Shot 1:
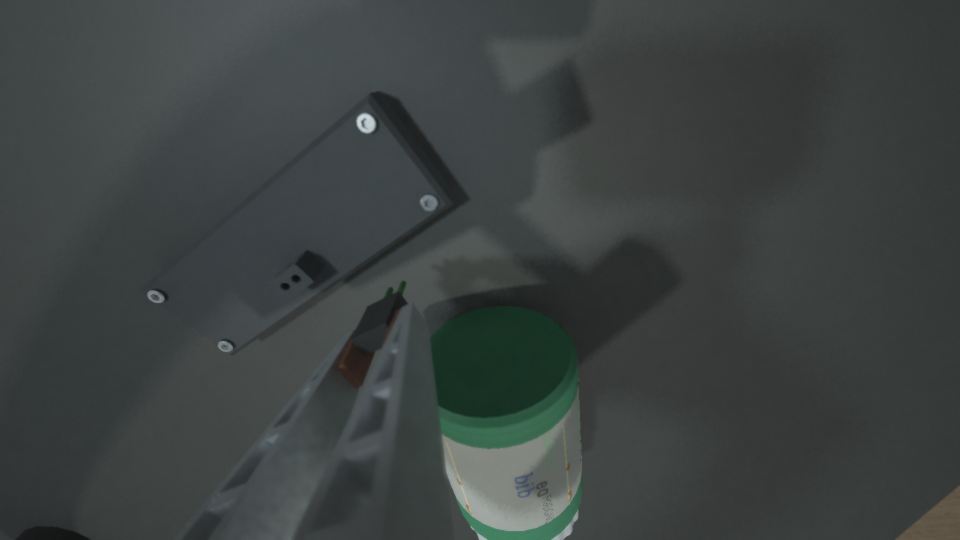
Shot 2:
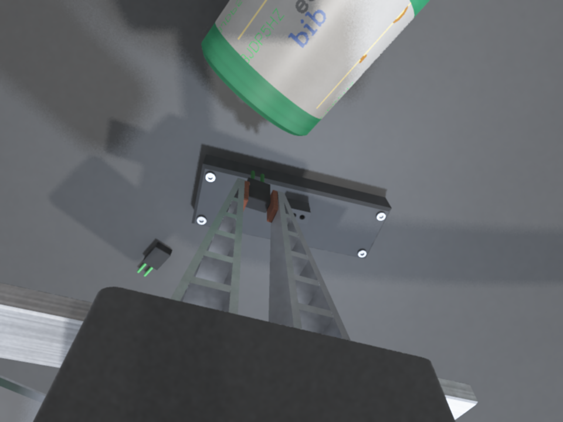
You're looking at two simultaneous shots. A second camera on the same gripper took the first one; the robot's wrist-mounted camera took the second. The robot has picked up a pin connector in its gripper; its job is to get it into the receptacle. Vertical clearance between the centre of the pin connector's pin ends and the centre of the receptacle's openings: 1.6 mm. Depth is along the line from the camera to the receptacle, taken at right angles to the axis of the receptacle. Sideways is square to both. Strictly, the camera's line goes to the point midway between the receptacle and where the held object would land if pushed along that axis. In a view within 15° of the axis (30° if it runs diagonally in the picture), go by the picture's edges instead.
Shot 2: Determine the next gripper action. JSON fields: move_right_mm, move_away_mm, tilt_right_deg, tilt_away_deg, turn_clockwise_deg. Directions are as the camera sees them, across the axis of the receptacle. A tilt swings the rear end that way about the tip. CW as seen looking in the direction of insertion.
{"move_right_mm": 19.6, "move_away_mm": 28.8, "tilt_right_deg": 1, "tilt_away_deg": -3, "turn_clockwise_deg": -6}
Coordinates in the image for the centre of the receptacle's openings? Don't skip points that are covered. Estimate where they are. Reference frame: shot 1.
(290, 283)
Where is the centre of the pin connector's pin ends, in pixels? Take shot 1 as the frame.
(396, 286)
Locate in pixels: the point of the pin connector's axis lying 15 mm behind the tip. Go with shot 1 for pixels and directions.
(386, 312)
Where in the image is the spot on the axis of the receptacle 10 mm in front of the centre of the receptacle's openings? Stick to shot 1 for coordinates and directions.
(276, 300)
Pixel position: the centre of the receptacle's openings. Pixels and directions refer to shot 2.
(297, 216)
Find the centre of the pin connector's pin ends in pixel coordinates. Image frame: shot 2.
(257, 173)
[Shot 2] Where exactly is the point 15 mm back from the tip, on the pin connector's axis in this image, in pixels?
(257, 189)
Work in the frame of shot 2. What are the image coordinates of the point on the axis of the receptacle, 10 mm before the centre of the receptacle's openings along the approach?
(299, 226)
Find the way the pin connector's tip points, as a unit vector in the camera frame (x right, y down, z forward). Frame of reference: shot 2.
[-0.04, -0.57, 0.82]
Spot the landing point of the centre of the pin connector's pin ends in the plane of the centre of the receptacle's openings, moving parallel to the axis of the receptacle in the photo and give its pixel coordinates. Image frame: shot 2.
(257, 172)
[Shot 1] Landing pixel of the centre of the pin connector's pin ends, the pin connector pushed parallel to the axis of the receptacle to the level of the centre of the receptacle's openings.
(397, 283)
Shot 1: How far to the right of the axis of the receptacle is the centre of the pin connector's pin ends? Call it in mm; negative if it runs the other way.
29.7
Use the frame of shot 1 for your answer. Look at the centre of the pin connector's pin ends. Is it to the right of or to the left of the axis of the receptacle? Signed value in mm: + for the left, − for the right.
-29.7
